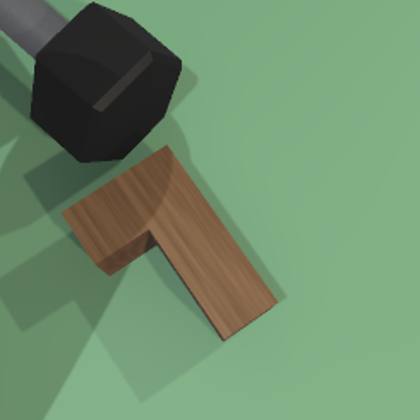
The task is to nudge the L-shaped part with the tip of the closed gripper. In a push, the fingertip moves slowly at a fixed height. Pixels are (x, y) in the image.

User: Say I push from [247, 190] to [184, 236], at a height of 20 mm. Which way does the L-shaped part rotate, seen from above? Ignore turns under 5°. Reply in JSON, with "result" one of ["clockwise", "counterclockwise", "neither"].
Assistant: {"result": "neither"}
